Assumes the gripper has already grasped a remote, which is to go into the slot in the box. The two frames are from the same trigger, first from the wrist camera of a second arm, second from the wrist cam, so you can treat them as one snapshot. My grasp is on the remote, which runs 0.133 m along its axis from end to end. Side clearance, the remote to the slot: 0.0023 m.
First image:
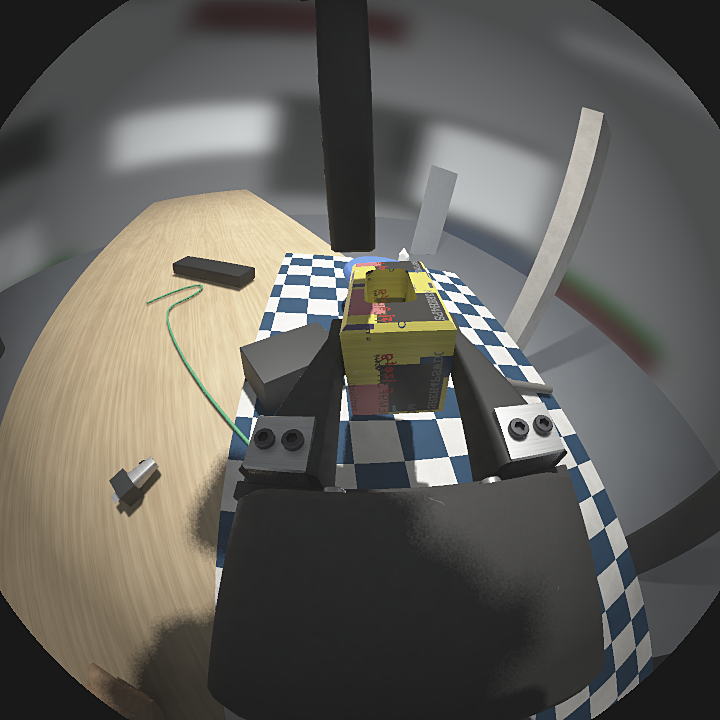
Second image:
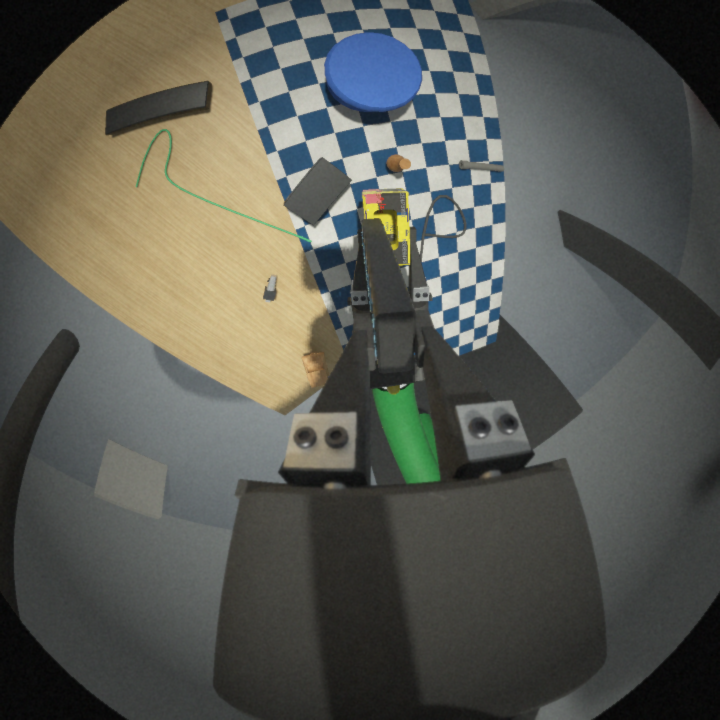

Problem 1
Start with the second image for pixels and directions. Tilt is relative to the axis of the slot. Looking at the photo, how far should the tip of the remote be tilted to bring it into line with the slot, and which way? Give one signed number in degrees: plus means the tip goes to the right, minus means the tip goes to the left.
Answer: 3.3°

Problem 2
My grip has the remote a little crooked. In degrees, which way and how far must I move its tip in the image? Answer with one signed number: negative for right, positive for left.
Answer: -3.3°

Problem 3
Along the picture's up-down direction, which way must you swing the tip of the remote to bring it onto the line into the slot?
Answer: Downward

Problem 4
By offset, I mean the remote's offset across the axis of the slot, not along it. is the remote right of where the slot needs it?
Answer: no

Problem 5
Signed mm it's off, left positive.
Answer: 13 mm

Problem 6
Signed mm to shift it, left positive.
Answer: -13 mm
